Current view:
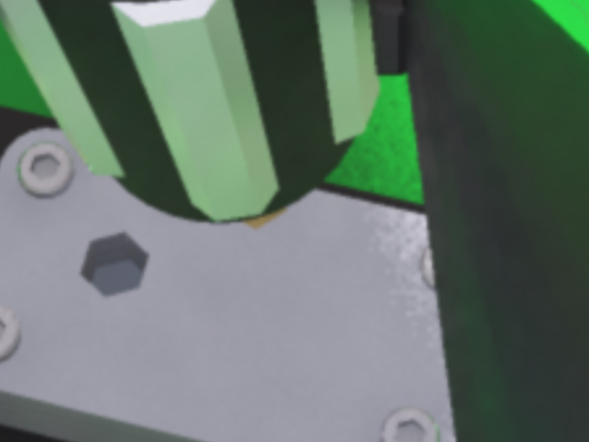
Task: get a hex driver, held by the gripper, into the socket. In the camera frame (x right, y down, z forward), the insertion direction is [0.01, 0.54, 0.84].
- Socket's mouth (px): (114, 264)
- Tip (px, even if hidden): (256, 194)
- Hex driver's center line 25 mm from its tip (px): (237, 130)
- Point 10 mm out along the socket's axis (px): (108, 230)
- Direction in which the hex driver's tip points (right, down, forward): [0.05, 0.39, 0.92]
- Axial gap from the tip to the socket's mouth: 33 mm
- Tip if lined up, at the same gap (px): (92, 143)
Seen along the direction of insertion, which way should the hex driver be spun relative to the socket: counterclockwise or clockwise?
It should be spun clockwise.
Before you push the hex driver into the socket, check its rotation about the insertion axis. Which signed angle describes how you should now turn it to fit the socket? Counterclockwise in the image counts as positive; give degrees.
-14.8°
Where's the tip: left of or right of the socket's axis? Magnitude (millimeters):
15 mm right
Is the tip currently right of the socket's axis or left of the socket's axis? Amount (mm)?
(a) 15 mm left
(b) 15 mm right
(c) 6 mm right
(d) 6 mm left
b
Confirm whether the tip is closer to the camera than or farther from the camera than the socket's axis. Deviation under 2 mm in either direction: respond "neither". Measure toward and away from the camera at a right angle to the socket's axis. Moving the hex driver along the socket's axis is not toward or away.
Closer
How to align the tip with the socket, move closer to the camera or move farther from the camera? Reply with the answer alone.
Farther
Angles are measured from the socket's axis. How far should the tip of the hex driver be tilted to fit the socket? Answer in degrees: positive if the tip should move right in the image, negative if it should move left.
-4.0°
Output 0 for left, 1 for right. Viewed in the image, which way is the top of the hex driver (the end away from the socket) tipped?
0
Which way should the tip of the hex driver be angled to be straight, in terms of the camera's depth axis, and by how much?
Toward the camera, 9.3°
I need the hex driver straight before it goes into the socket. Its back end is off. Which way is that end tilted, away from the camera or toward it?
Toward the camera.
